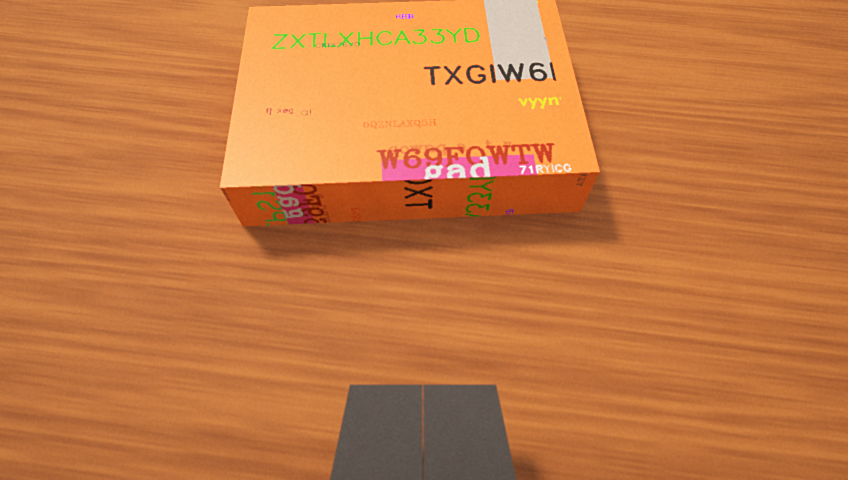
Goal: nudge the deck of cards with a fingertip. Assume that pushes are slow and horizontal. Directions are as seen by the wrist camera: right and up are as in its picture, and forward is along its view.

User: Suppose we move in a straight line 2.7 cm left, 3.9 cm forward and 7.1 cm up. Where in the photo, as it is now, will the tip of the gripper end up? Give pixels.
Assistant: [325, 118]

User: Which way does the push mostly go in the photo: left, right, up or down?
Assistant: up

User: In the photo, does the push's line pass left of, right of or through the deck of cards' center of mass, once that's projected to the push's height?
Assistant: Left of it

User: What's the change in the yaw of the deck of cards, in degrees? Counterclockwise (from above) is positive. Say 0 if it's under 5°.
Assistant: -22

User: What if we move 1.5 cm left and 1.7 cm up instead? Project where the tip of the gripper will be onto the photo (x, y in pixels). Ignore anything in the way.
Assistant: [349, 344]

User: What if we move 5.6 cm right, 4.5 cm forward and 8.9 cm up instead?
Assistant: [621, 58]
